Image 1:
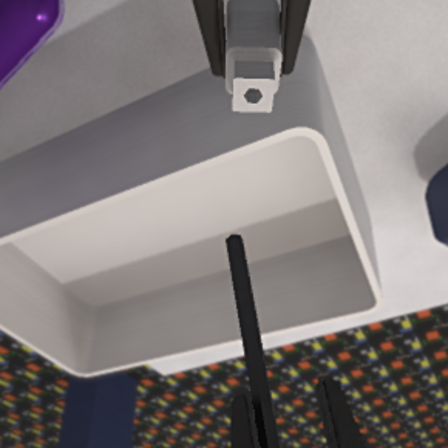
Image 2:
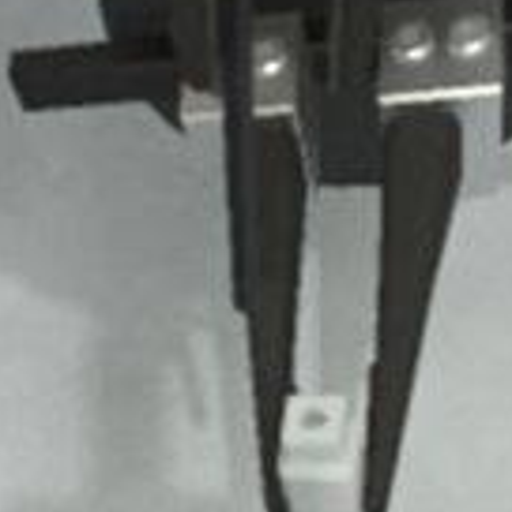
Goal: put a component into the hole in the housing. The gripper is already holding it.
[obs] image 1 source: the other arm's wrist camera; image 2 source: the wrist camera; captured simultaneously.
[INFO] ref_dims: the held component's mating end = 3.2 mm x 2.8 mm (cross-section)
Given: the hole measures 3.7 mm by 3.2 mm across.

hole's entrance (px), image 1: x=253, y=95
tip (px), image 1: x=234, y=239
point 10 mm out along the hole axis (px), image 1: x=253, y=134
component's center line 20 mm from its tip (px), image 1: x=251, y=338
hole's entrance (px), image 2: x=313, y=419
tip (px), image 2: x=245, y=303
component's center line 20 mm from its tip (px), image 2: x=239, y=160
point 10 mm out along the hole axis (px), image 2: x=304, y=374
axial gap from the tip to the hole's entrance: 30 mm
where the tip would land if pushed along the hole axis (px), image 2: x=283, y=450
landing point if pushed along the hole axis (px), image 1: x=234, y=116

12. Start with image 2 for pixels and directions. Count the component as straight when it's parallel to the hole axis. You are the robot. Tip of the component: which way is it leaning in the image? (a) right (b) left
b

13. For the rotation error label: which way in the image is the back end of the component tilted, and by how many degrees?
Right, 8°

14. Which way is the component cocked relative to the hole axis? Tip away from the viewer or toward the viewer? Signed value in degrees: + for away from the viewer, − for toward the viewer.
0

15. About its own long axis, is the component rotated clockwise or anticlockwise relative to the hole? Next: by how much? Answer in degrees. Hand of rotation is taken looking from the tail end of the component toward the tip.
clockwise, 11°

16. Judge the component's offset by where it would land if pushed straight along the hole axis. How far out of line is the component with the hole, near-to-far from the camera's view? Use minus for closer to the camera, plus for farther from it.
-3 mm

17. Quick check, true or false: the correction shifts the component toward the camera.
False

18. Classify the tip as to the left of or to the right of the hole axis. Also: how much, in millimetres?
left, 5 mm
